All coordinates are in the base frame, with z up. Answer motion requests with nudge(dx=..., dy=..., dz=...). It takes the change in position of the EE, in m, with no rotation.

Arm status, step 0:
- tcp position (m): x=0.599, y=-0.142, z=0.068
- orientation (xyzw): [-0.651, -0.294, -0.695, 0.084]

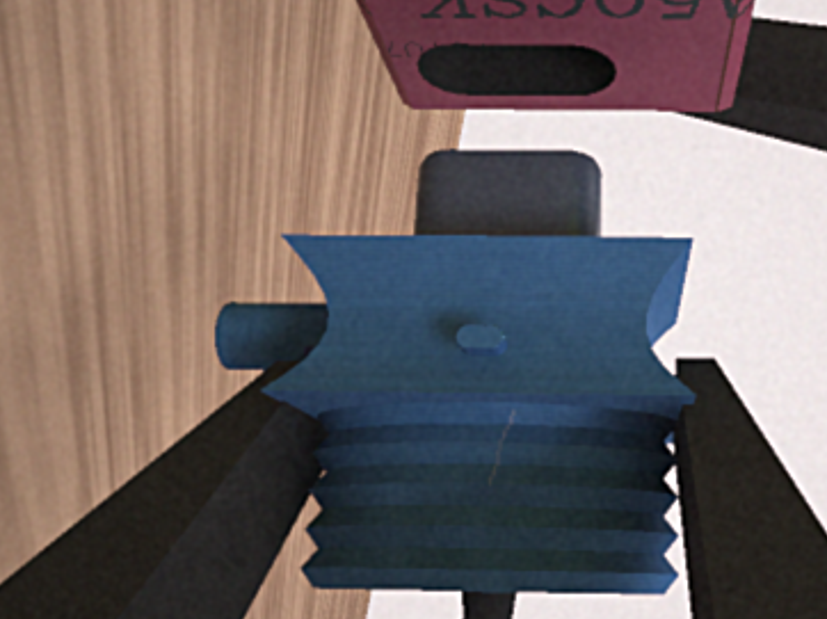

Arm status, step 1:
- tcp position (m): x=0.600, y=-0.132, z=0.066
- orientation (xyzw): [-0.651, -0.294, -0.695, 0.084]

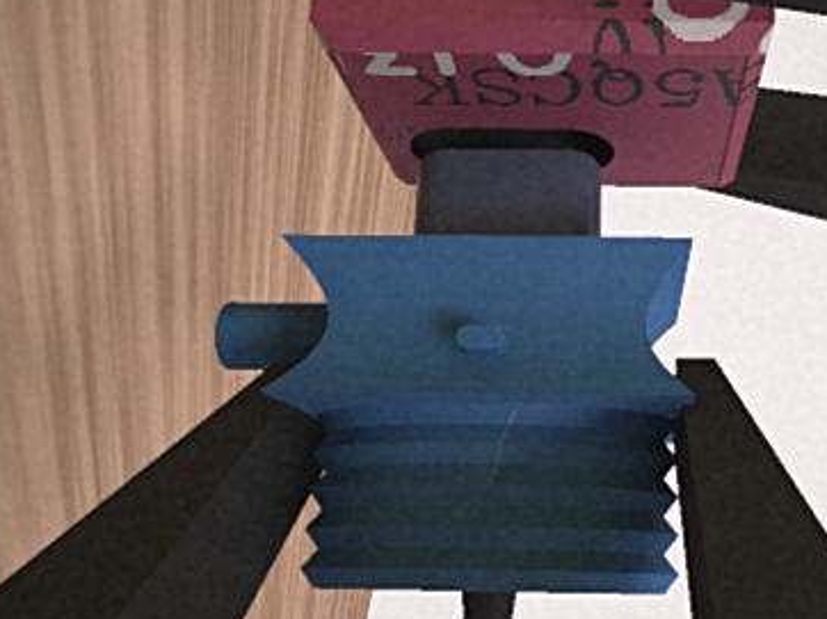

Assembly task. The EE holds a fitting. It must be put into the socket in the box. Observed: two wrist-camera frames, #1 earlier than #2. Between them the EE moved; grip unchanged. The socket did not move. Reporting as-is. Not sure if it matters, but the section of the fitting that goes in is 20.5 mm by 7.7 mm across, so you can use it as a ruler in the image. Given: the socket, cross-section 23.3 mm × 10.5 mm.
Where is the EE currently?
x=0.600, y=-0.132, z=0.066

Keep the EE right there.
nudge(dx=0.000, dy=0.000, dz=0.000)

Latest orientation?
[-0.651, -0.294, -0.695, 0.084]

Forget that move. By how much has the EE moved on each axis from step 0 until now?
x=0.001, y=0.010, z=-0.002
